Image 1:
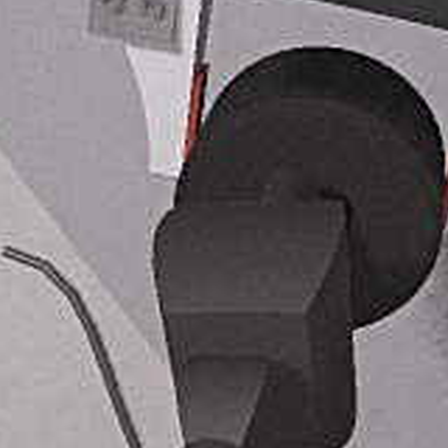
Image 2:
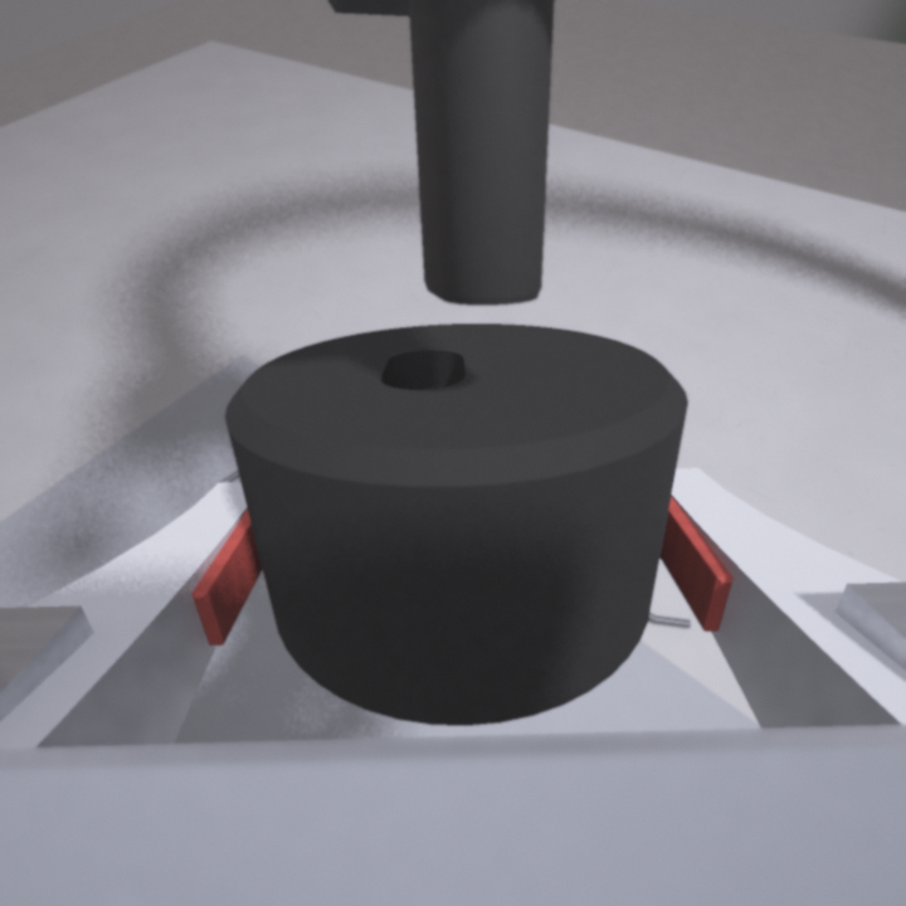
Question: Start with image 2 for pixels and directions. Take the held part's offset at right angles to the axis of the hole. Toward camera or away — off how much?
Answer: 9.5 mm toward the camera.
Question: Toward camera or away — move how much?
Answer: 9.5 mm away from the camera.
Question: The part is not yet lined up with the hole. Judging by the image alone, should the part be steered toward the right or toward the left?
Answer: Toward the left
